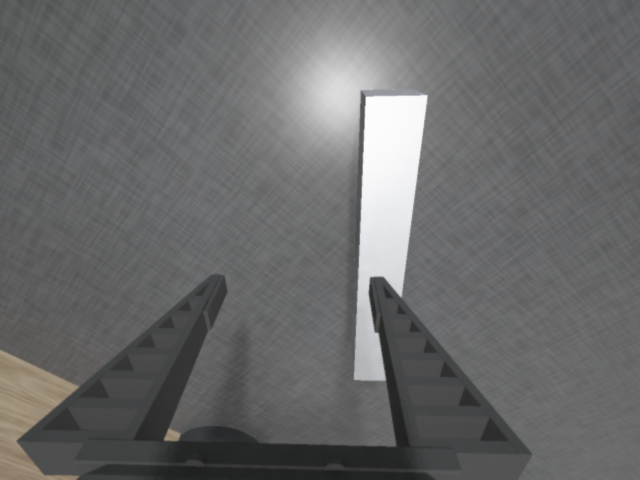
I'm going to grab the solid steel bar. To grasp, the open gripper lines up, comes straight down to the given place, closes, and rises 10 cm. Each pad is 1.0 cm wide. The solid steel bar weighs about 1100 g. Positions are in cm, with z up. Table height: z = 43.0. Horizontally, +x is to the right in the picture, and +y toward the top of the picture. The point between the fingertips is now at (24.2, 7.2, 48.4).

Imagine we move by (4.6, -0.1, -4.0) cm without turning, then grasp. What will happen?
It's held firmly, and lifts cleanly.

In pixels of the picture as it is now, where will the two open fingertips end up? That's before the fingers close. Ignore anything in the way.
(321, 244) and (439, 245)

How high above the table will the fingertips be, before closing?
1.4 cm

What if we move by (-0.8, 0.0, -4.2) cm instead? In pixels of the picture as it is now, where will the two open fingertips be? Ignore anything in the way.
(232, 240) and (348, 241)

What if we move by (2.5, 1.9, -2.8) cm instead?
(282, 222) and (413, 224)
